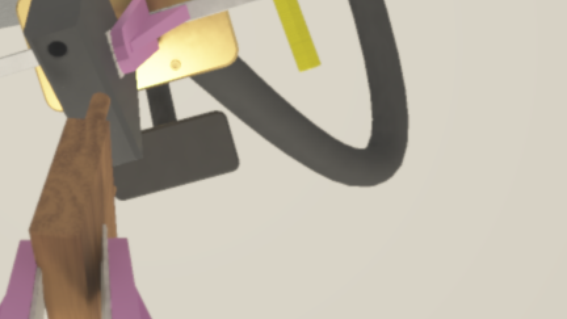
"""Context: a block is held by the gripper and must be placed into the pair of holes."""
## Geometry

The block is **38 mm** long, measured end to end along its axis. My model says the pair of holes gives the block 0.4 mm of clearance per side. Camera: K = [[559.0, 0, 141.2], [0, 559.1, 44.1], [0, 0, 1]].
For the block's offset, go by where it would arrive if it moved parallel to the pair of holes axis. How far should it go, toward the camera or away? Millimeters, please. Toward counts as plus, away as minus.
-2.5 mm

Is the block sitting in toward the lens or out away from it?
in

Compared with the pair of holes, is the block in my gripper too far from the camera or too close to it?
It's too close to the camera.

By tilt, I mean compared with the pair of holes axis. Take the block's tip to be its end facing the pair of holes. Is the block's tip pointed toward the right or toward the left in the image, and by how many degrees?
Toward the right, 10°

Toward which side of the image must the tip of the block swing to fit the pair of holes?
Left

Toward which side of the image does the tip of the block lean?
Right

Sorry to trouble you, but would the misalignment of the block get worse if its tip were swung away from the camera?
No

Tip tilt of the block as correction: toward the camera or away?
As correction, the tip should be tilted 4° away from the camera.

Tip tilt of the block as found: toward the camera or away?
As found, the tip is tilted 4° toward the camera.

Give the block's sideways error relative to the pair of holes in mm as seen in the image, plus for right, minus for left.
+7.2 mm

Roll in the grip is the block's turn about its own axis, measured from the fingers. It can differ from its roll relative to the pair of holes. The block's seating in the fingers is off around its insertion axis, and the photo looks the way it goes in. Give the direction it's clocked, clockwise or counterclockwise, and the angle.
counterclockwise, 5°

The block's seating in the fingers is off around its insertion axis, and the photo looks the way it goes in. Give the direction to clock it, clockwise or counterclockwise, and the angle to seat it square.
clockwise, 5°

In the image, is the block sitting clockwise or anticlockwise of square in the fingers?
anticlockwise

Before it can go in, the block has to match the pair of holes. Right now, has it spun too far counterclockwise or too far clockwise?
clockwise

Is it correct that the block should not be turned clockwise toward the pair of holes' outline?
Yes
